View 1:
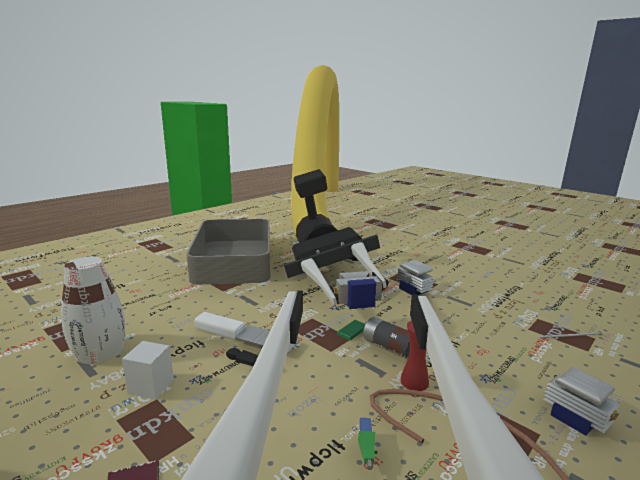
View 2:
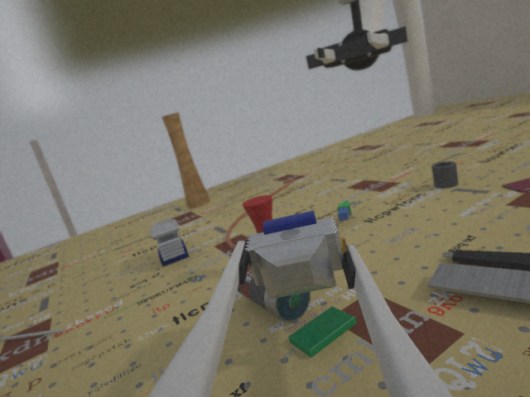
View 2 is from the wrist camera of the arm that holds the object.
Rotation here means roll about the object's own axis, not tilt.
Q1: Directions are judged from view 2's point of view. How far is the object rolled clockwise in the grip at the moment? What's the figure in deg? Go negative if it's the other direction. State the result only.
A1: -15
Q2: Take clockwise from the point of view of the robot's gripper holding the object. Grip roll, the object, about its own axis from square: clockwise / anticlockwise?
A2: anticlockwise
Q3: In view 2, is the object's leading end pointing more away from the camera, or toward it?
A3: away
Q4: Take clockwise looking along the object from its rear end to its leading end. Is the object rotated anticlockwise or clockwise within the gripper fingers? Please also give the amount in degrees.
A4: anticlockwise, 15°
